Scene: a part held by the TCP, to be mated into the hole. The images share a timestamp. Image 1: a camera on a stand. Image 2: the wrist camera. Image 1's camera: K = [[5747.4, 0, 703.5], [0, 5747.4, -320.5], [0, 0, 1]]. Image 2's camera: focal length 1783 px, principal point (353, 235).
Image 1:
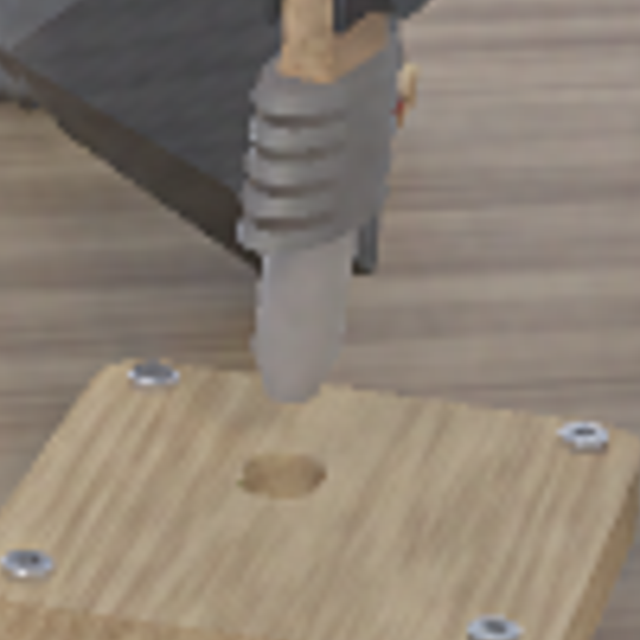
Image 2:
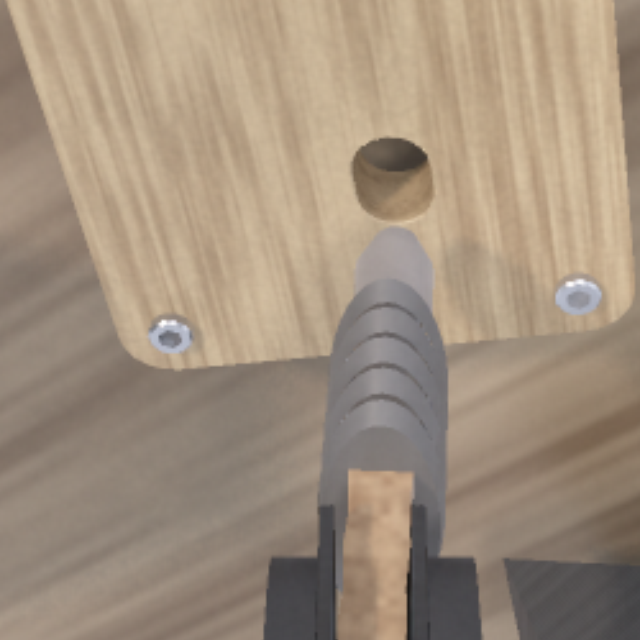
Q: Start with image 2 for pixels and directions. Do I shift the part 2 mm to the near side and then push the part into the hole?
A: Not yet. Swing the part's tail end 4° to the near side, pivoting on its tip. Roll it 9° counterclockwise, as seen from its tail end. Then make that move, and slide it straight in.
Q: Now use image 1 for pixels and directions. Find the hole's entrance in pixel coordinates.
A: (281, 474)
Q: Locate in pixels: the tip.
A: (292, 393)
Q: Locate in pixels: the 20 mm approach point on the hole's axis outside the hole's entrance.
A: (296, 264)
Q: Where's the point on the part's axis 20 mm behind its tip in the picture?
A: (318, 178)
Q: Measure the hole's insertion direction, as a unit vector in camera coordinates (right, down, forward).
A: [-0.08, 0.96, 0.27]
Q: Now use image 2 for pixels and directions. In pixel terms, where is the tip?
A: (396, 249)
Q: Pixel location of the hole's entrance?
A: (392, 181)
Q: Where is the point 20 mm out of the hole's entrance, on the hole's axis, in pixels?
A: (390, 331)
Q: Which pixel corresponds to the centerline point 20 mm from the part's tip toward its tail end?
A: (386, 420)
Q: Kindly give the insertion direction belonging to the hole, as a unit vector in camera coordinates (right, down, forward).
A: [0.03, -0.65, 0.76]
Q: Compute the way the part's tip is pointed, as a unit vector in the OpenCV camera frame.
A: [0.06, -0.69, 0.72]
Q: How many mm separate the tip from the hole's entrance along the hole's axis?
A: 7 mm
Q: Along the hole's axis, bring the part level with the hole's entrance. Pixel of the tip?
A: (396, 200)
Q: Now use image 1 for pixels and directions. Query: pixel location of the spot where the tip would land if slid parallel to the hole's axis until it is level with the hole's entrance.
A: (287, 465)
